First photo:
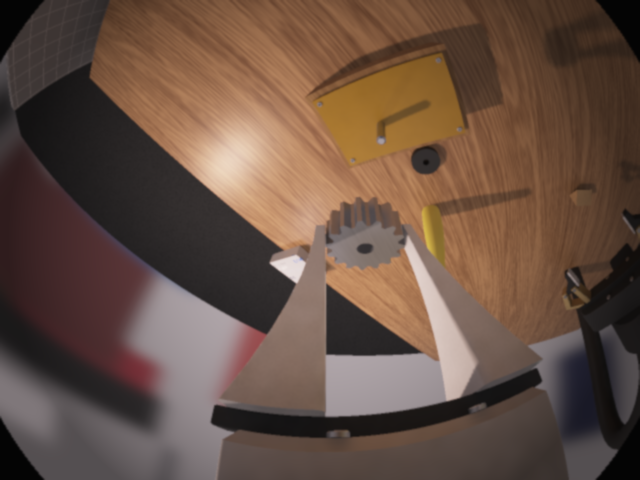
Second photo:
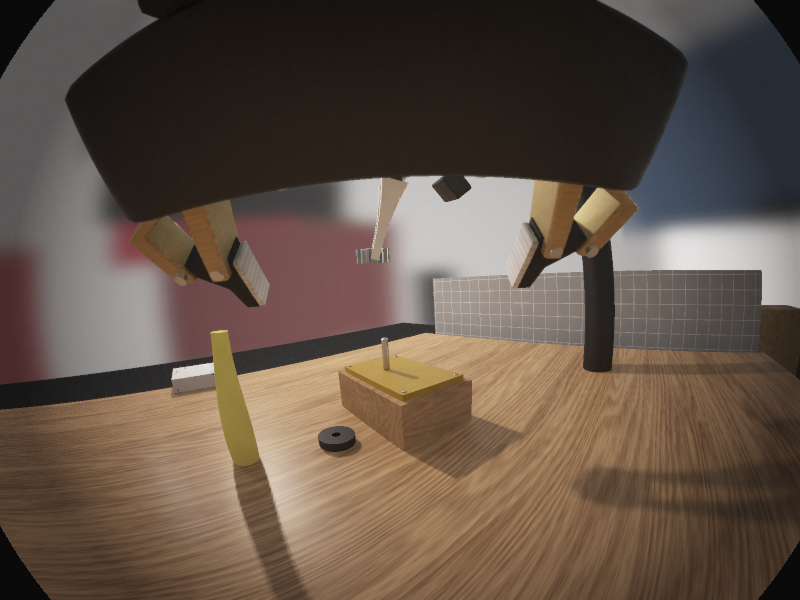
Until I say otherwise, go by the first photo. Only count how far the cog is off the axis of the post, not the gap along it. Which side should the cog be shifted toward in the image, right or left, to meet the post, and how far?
Right, 8 mm
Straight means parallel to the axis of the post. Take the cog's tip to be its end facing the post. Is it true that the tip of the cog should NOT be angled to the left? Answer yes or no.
yes
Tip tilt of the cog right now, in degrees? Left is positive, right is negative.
+8°
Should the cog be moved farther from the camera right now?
No
